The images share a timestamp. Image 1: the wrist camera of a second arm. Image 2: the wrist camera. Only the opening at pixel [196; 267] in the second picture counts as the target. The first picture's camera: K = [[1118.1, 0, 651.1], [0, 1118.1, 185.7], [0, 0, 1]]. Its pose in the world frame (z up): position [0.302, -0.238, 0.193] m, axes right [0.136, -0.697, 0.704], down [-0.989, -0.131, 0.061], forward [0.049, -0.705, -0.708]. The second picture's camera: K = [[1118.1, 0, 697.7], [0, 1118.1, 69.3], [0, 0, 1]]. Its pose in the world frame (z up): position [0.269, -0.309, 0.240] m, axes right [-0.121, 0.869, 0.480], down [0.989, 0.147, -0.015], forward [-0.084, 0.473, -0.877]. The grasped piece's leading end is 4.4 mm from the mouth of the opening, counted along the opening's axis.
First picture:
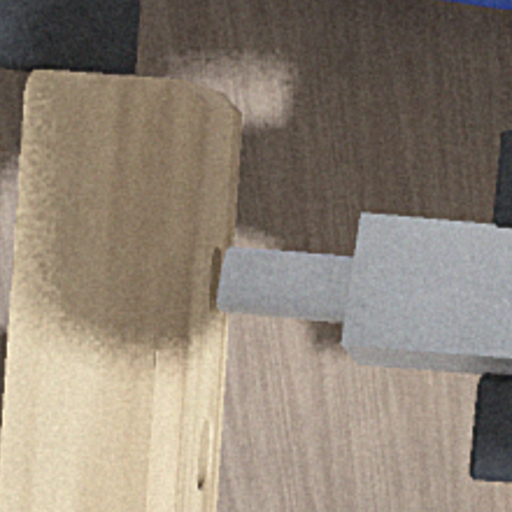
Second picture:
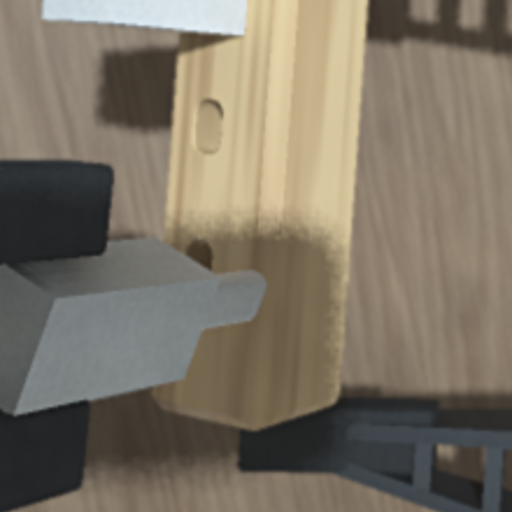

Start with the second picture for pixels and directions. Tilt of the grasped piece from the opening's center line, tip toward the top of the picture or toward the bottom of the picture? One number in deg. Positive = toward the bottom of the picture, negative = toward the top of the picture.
1

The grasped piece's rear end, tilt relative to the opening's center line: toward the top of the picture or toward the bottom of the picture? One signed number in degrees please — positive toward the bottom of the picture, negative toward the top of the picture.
-1

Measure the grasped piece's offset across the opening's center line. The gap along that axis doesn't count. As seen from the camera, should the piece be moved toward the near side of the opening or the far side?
far

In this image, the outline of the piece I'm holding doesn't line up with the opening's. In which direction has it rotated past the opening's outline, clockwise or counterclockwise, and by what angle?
Clockwise, 18°.

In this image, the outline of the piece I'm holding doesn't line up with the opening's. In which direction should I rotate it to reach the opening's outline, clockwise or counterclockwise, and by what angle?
Counterclockwise, 18°.

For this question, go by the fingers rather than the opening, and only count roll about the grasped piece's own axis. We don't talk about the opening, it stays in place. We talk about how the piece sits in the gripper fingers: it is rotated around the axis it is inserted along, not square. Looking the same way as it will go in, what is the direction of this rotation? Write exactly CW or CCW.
CW

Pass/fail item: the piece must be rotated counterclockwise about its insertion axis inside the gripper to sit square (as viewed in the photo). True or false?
True

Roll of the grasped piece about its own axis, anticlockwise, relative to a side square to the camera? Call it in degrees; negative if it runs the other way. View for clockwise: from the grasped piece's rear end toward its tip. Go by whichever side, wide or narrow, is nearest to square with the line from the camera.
-32

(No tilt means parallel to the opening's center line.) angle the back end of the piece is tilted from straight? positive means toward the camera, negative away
+2°

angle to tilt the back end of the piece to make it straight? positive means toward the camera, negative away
-2°
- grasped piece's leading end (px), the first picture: (225, 279)
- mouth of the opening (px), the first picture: (216, 279)
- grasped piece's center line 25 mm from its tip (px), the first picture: (483, 301)
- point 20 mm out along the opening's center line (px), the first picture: (402, 289)
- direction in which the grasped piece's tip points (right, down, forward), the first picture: [-0.99, -0.09, -0.09]
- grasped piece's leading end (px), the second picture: (250, 295)
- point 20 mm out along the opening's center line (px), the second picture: (62, 286)
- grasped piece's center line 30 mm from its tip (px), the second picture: (35, 327)
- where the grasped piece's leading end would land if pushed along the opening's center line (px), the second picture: (276, 290)
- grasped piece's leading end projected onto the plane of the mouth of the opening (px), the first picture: (178, 277)
